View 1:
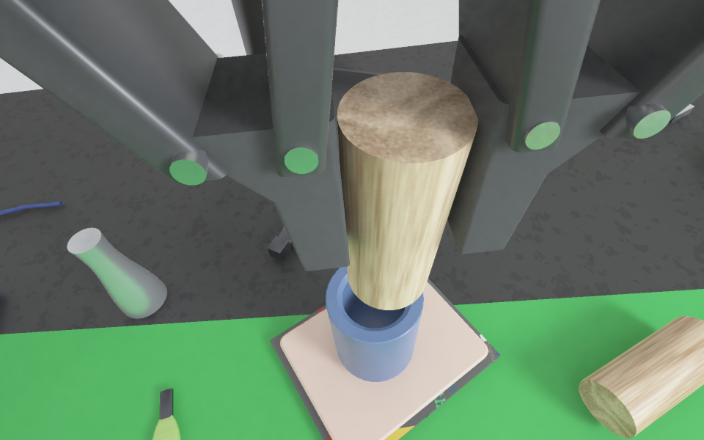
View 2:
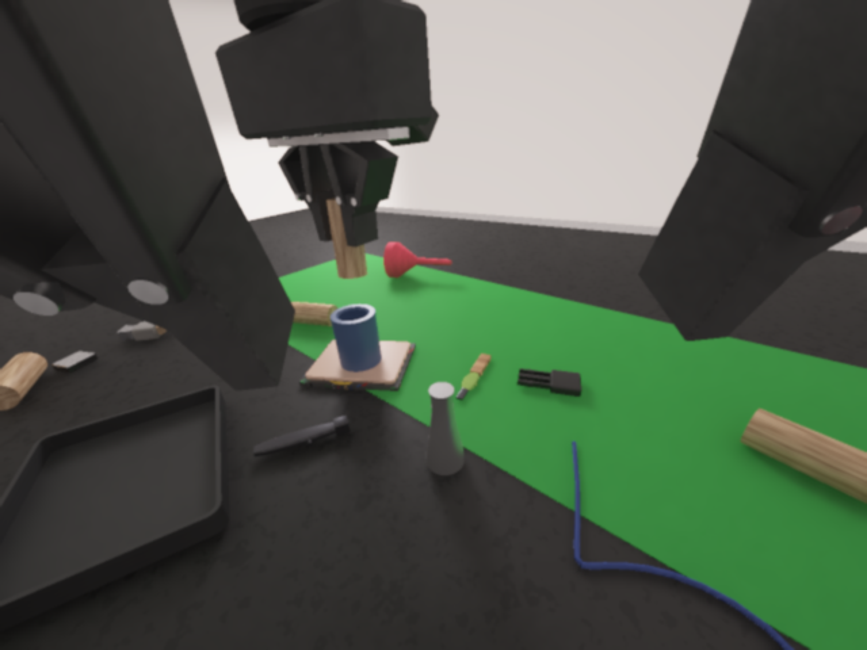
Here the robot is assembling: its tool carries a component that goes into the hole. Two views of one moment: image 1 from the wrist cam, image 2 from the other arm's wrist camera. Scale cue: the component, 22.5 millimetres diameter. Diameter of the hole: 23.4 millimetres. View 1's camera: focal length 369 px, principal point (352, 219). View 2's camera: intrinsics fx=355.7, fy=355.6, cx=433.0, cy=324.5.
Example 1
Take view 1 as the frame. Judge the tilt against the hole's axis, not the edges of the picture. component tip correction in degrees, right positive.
2.1
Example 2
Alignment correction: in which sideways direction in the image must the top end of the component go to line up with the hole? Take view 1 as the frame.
Left
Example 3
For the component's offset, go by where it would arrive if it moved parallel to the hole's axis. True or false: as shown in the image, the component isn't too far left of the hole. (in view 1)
True
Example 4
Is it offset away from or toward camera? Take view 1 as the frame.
Toward
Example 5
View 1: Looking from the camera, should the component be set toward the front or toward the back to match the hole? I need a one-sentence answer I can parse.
It should be set toward the back.
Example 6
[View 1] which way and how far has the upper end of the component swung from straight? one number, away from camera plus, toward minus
-3.5°
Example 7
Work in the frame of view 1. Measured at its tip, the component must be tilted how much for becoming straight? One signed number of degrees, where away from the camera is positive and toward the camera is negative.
-3.5°
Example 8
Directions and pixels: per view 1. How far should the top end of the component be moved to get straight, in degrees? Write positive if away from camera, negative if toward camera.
+3.5°
